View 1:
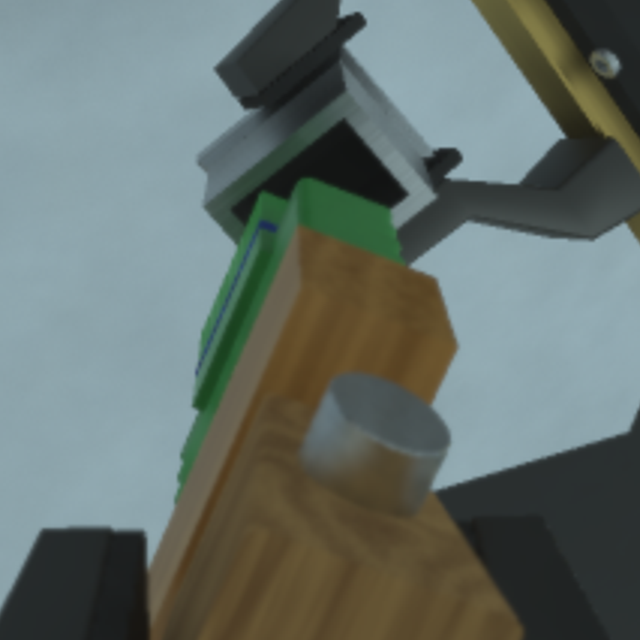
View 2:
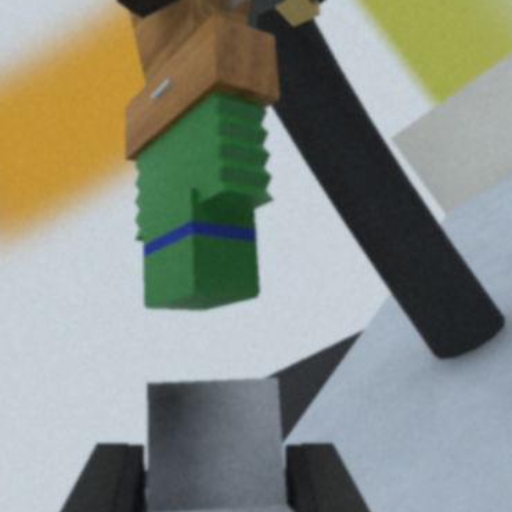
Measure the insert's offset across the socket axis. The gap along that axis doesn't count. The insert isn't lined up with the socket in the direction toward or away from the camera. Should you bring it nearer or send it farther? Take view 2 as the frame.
Nearer
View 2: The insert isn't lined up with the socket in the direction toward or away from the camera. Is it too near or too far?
Too far
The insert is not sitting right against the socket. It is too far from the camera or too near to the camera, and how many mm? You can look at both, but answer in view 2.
Too far from the camera, by 6.9 mm.
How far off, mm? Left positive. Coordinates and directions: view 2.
1.0 mm
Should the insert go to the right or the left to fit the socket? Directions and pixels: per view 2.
It should go to the right.
